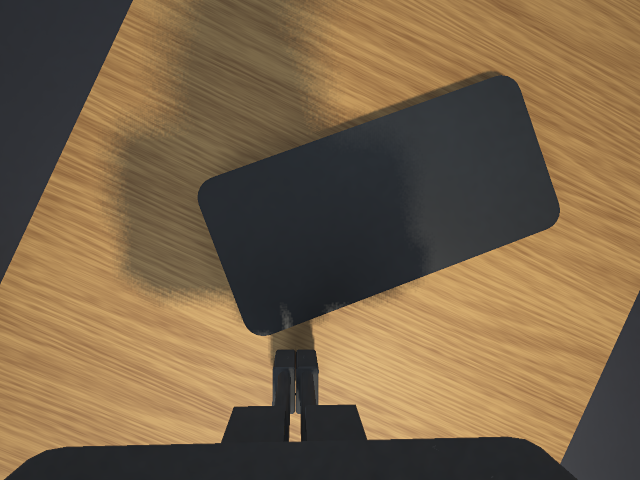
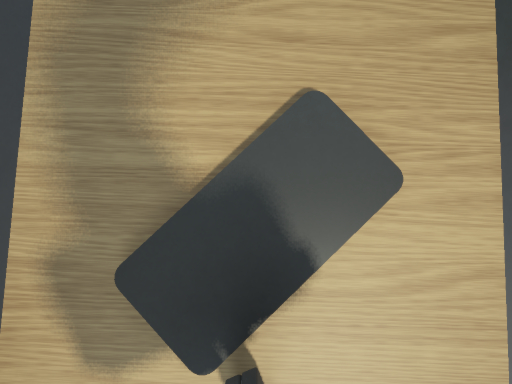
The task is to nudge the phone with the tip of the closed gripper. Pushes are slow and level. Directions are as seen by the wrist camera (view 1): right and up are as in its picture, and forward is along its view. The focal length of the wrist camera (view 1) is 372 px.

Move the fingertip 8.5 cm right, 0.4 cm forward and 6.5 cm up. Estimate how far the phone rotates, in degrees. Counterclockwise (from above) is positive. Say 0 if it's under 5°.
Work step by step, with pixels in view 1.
The push goes from (295, 369) to (485, 223).
In view 1, it goes mostly right.
The center of mass is at (381, 204).
The push's line passes below the center of mass.
Pushing right, below the center of mass, turns it counterclockwise.
Answer: 8
